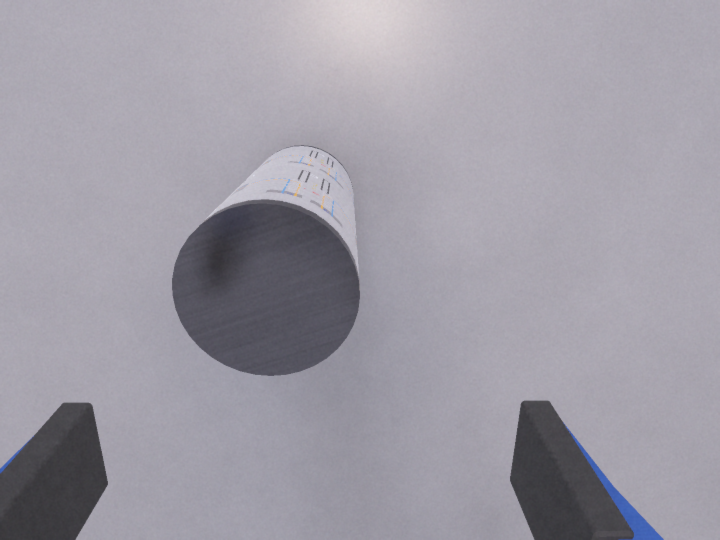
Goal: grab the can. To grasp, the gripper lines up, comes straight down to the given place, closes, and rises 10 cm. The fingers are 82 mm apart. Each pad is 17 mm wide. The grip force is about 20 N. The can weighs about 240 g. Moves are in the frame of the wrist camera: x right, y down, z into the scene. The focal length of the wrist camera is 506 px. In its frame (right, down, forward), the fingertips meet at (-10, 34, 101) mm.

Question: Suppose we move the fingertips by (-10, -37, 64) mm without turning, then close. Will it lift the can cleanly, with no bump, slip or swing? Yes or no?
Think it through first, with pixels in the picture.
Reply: Open fingertips: (171, 261) and (423, 262)
Their height above the table: 111 mm
Way in: clear.
The fingers overlap it by 23 mm from their tips.
Width at the pads: 53 mm
Once gripped, the pads press on it head-on.
Weight: about 240 g
Center of mass: (290, 230), 2 mm horizontally from the middle of where it's gripped
The pads can hold that.
Answer: Yes

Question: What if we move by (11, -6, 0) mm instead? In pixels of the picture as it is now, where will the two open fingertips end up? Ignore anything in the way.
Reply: (155, 414) and (566, 412)

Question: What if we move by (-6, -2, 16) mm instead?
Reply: (113, 410) and (468, 408)

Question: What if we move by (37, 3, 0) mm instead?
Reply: (289, 459) and (697, 455)

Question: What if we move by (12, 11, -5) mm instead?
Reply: (154, 509) and (585, 504)
